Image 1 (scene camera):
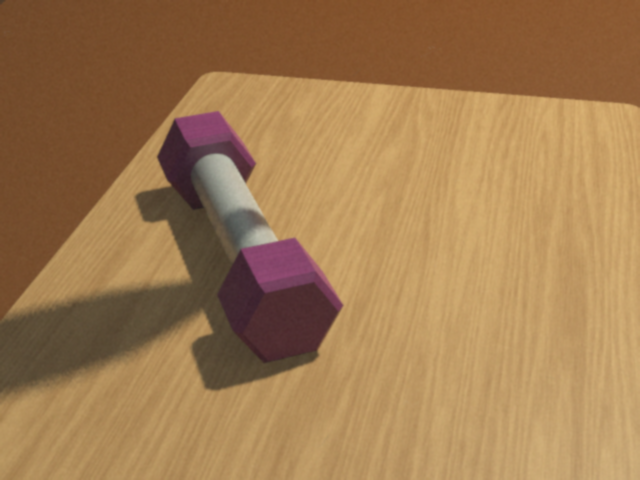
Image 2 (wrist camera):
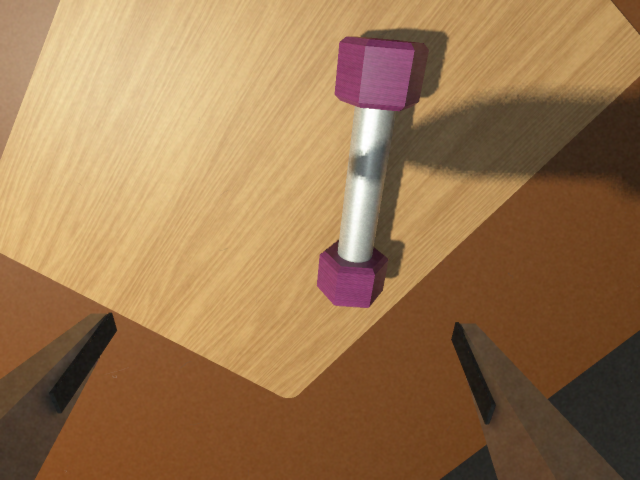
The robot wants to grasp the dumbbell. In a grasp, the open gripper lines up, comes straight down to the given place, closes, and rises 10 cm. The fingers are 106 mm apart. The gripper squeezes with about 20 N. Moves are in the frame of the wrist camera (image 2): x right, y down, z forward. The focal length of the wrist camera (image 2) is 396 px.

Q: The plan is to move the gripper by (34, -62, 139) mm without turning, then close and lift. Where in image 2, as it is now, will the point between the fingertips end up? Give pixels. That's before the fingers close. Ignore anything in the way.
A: (354, 187)

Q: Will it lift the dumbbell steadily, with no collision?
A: Yes
